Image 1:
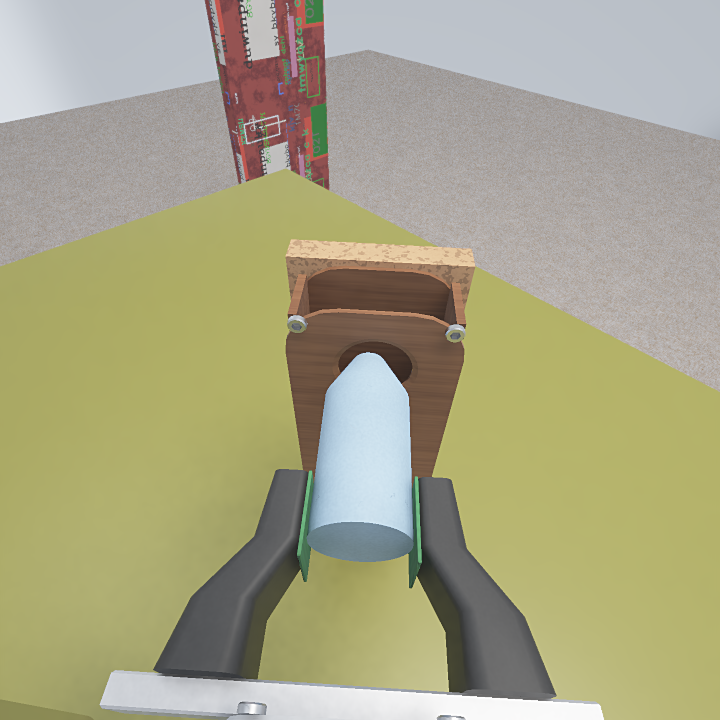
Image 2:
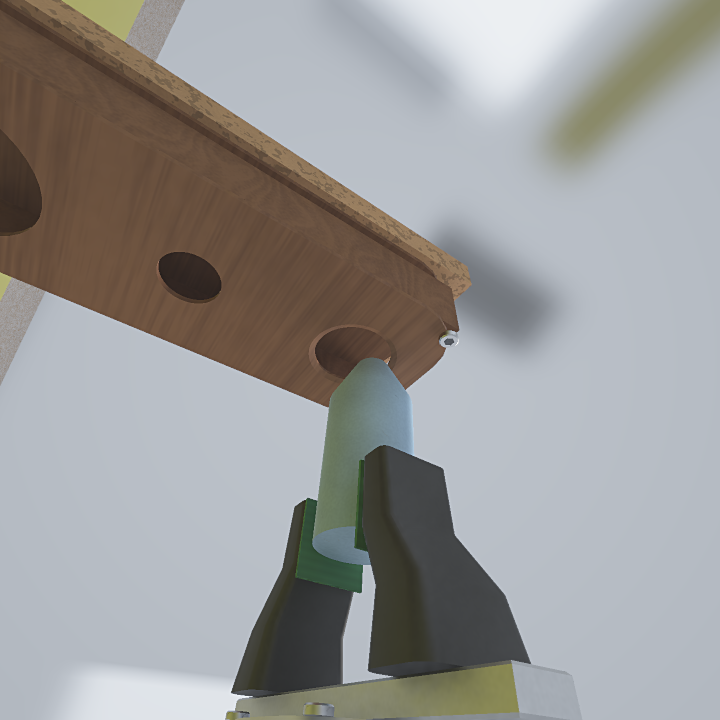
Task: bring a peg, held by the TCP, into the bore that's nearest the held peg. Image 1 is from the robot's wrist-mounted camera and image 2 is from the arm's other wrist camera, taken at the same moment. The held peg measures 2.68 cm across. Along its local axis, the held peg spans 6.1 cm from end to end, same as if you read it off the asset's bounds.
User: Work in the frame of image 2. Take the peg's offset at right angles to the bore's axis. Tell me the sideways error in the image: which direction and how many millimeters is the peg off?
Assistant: Right, 7 mm

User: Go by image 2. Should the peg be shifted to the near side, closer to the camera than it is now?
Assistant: Yes

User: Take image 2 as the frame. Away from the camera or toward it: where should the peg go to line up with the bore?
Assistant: Toward it

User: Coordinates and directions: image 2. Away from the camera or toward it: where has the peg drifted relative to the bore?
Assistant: Away from it
